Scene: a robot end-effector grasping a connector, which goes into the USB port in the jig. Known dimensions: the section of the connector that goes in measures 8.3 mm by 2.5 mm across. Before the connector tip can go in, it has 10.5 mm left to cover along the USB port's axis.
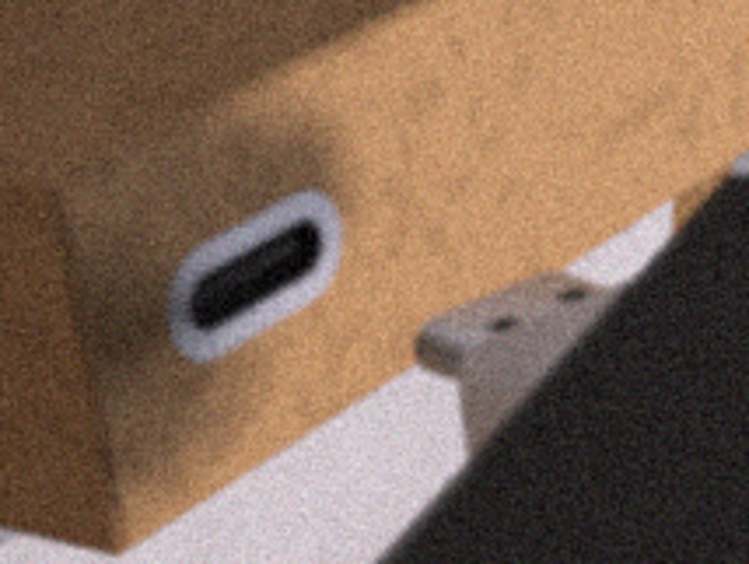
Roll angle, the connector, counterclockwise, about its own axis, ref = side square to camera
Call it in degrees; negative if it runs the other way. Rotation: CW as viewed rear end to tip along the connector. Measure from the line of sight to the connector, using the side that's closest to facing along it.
+35

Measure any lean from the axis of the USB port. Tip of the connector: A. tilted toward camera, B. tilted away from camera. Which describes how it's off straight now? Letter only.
B

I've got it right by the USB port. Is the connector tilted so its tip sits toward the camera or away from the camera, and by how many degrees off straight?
Tip away from the camera, 13°

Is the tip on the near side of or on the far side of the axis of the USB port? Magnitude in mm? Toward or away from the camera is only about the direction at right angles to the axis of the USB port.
2.2 mm to the far side

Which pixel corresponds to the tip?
(489, 318)

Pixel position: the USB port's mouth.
(257, 274)

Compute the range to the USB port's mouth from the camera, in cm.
14.2 cm

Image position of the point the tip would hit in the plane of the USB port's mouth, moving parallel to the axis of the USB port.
(290, 280)
